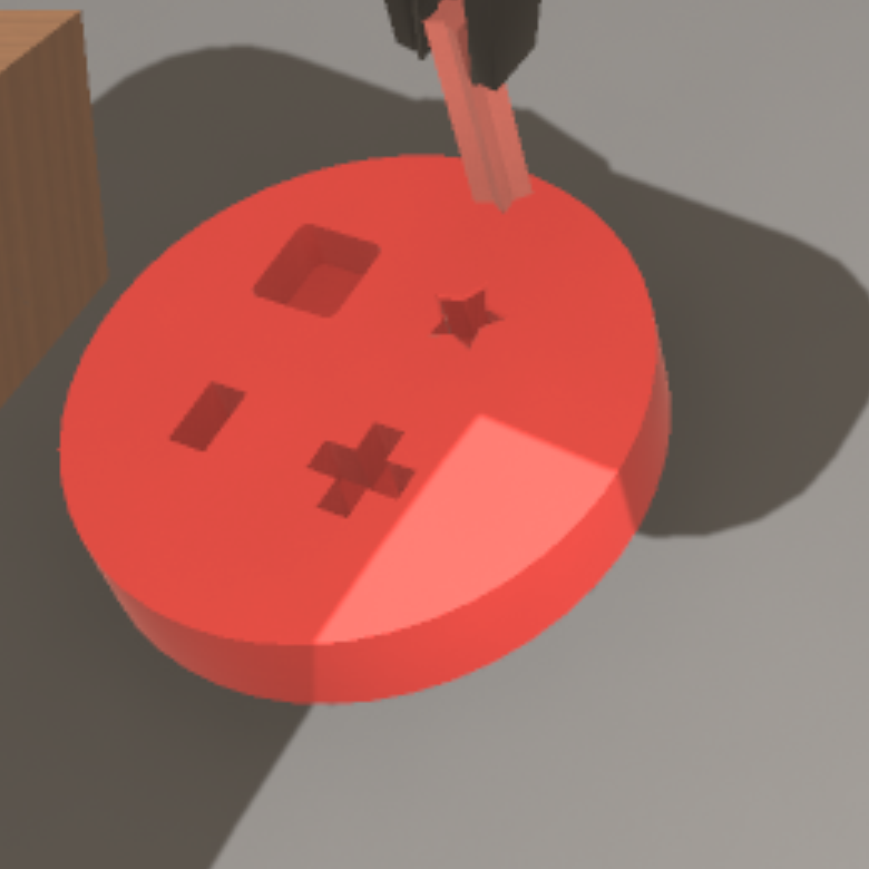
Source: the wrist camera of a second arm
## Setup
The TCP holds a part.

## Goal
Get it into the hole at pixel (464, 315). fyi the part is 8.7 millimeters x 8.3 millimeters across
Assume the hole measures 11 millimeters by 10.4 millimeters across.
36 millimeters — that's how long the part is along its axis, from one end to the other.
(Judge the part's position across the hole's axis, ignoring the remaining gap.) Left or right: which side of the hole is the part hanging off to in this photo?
right
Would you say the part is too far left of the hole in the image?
No
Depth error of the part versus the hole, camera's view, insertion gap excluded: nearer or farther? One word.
farther
